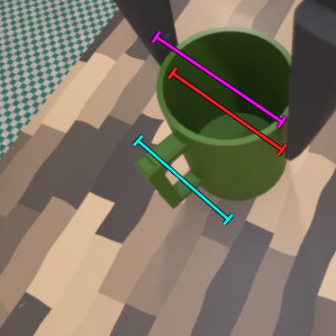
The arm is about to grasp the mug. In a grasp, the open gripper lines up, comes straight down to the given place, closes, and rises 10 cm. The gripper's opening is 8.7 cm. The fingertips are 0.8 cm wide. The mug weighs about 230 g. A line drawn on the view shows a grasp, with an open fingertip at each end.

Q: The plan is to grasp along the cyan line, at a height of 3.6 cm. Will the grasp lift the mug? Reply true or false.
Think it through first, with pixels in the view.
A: Open fingertips: [138, 140] and [228, 219]
Way in: clear.
The fingers overlap it by 4.6 cm from their tips.
Width at the pads: 1.0 cm
Once gripped, the pads press on it head-on.
Weight: about 230 g
Center of mass: [228, 134], 4.4 cm horizontally from the middle of where it's gripped
The pads can hold that.
Answer: true
